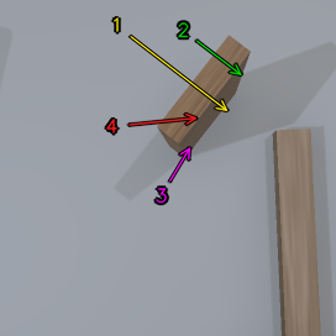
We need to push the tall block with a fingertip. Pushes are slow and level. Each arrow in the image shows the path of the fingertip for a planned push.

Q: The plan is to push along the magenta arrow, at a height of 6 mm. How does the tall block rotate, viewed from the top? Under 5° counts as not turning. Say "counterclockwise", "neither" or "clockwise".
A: neither
